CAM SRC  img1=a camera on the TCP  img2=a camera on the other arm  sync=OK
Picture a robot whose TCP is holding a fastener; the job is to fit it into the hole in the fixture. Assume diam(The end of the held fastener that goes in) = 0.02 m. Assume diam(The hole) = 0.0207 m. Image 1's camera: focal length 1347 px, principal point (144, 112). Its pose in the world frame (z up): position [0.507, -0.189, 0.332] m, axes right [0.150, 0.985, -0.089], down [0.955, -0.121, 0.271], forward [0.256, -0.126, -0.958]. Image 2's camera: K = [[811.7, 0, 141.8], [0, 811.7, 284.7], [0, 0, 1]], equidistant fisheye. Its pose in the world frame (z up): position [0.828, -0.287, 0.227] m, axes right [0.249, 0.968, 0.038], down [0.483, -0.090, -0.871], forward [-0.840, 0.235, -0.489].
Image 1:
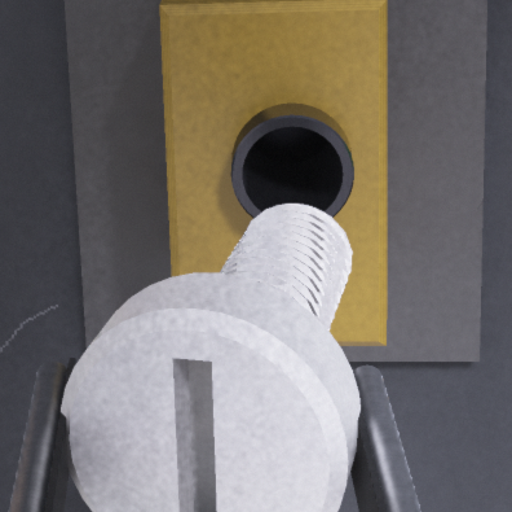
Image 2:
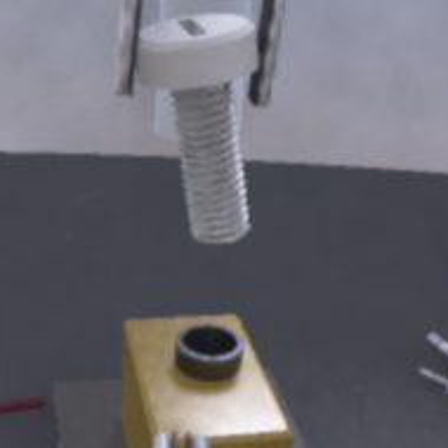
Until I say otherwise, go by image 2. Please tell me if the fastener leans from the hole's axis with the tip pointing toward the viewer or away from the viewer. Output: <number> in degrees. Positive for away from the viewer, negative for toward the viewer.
2
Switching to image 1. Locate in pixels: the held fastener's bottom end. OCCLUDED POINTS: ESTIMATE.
(296, 254)
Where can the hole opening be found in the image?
(292, 174)
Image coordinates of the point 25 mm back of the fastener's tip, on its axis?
(268, 311)
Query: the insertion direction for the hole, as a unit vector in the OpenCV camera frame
[0.09, -0.27, 0.96]
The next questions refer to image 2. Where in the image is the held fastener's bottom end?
(220, 230)
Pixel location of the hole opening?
(210, 341)
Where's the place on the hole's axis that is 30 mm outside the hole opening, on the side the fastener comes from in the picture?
(216, 268)
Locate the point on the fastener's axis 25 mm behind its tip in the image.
(211, 163)
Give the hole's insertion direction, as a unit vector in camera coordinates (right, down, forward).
[-0.04, 0.87, 0.49]
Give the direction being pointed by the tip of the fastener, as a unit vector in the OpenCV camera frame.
[0.16, 0.85, 0.50]
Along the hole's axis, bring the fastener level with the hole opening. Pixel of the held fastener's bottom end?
(210, 340)
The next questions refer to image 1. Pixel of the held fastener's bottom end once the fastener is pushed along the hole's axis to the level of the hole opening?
(292, 174)
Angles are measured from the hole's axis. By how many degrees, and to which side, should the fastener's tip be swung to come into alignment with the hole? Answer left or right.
11 degrees, left
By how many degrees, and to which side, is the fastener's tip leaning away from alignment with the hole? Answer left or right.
11 degrees, right
